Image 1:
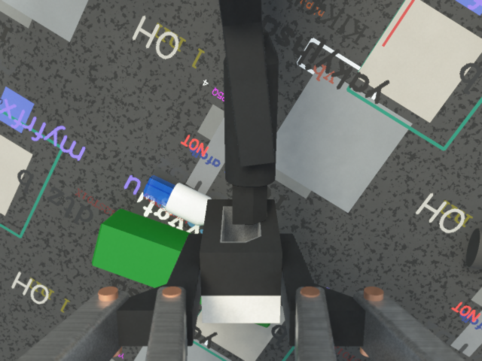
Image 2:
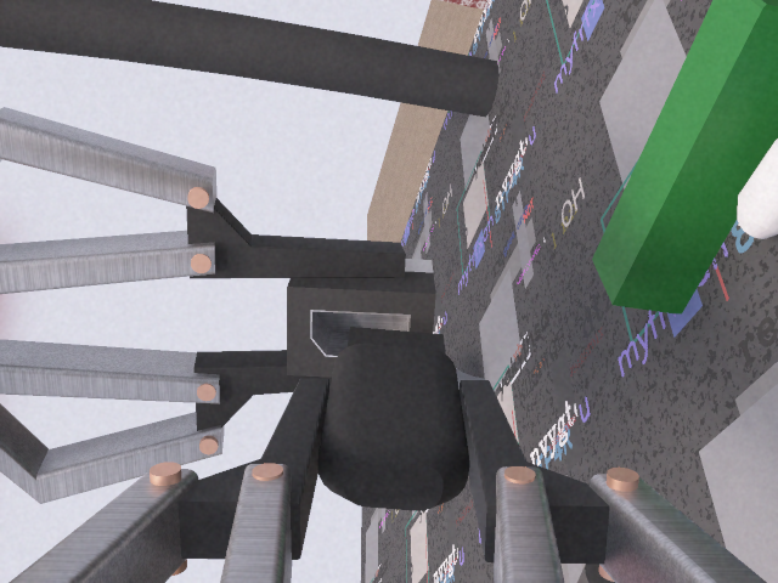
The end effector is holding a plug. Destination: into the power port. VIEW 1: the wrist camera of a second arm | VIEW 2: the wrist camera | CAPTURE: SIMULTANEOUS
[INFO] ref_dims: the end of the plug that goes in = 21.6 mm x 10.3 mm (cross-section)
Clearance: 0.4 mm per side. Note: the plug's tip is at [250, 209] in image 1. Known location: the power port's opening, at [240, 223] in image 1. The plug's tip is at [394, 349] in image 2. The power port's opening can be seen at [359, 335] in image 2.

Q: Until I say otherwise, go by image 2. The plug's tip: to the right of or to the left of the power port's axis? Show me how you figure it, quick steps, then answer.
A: Tip at [394, 349], power port at [359, 335]
Gap along the axis ≈ 0.7 mm
Pushed straight in, it lands at [394, 348]
Its miss has a component of 35.7 px right
Scale that way ≈ 4.27 px/mm
Offset = 35.7 / 4.27 = 8.4 mm
=> Right
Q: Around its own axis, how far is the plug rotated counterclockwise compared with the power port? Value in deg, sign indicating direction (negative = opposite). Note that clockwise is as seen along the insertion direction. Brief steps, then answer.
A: Across its tip, its midline runs from [348, 346] to [440, 353]
Matched to the power port, that would run from [348, 347] to [440, 352]
So it's rolled about 2° clockwise
=> -2
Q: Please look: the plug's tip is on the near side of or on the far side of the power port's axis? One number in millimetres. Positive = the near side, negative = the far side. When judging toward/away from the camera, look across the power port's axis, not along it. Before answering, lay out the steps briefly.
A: Image 2: tip at [394, 349], power port at [359, 335]
Image 1: tip at [250, 209], power port at [240, 223]
Let g be the gap along the axis, d the offset away from image 2's camera, and s the offset to the right in image 2
s ≈ 8.4 mm
In image 2 it looks 2.5 mm out along the axis: 0.41 g + 0.91 d - 0.05 s = 2.5
In image 1 it looks 4.5 mm out along the axis: 0.88 g - 0.01 d + 0.47 s = 4.5
Solving: g = 0.7 mm, d = 2.9 mm
=> -2.9
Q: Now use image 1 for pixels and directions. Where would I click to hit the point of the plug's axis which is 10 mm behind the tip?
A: [250, 180]
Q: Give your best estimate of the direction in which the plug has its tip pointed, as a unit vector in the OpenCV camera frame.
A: [0.00, 0.92, 0.40]
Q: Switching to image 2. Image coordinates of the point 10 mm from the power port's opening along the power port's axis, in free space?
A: [357, 354]
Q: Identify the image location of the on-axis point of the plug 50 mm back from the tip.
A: [393, 473]
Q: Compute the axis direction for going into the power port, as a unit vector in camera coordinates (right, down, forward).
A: [0.01, -0.36, 0.93]
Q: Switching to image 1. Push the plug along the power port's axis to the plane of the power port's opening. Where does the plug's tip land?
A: [250, 210]
